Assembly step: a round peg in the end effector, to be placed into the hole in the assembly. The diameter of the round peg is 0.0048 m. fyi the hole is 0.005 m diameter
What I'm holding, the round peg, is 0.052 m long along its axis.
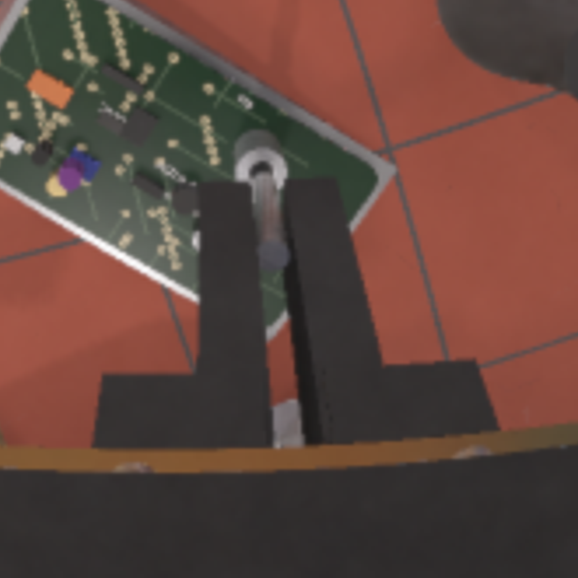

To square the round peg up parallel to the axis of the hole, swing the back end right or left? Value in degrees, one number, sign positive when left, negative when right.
-1

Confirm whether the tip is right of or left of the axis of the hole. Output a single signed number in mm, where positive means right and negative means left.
0.0

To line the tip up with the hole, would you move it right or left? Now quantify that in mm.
0.0 mm

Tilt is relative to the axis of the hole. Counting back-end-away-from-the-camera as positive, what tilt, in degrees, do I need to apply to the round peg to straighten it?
9 degrees

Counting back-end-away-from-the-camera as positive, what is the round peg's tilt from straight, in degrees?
-9 degrees

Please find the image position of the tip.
(263, 184)

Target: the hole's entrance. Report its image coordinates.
(261, 172)

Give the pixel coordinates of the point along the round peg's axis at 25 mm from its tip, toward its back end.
(267, 213)

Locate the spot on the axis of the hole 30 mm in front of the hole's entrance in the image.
(272, 230)

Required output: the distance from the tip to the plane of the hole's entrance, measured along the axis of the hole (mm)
6.8

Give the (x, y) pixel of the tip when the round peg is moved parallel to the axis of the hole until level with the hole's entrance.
(261, 172)

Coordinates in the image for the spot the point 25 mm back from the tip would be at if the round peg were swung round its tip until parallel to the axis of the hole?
(273, 234)
